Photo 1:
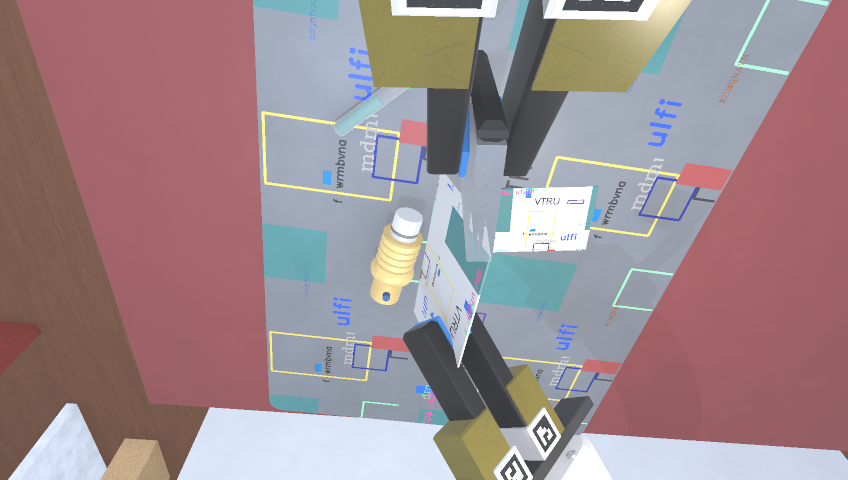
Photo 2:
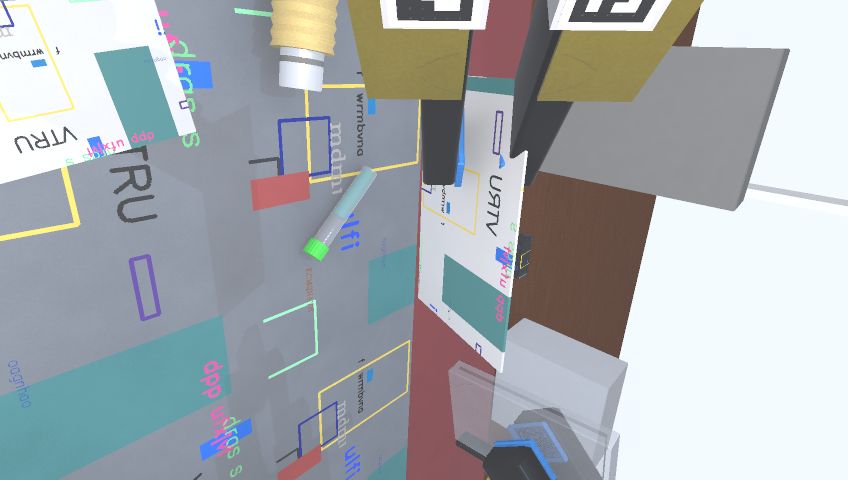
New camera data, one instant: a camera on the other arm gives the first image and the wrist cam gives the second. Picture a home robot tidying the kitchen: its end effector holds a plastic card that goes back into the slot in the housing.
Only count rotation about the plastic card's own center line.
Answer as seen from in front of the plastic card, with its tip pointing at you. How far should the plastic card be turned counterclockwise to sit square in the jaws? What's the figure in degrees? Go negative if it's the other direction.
30
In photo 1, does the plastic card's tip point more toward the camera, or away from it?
toward
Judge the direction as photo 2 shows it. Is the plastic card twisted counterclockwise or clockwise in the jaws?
counterclockwise
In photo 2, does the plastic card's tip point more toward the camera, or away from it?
away
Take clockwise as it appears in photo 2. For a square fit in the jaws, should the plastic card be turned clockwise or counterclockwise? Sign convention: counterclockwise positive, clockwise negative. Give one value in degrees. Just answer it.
-30
